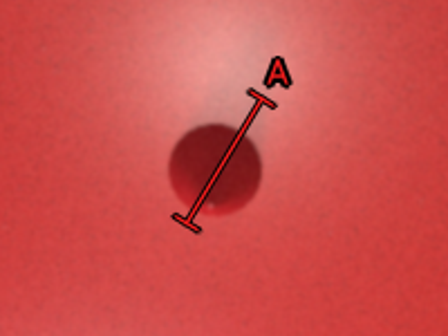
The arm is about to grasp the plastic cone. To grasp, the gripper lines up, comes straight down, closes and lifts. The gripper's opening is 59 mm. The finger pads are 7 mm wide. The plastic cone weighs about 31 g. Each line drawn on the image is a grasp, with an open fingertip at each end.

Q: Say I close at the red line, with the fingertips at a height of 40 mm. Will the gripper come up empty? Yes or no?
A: No
